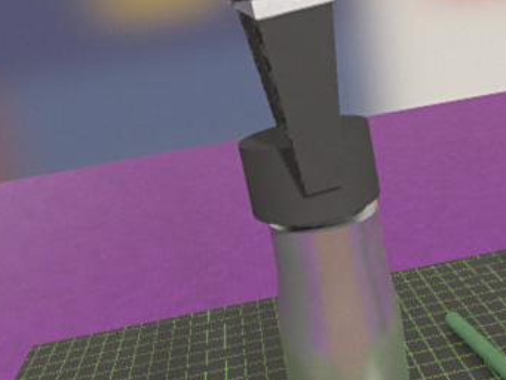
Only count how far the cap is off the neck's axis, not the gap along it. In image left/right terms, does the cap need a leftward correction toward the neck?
No
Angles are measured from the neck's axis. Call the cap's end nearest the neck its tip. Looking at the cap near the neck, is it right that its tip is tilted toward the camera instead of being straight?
Yes
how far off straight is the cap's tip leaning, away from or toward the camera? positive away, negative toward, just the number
-2°
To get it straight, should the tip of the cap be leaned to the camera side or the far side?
Lean it 2° to the far side.
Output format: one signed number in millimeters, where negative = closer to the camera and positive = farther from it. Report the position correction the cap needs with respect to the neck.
13.6
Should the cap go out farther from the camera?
Yes
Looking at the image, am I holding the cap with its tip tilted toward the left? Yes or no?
No
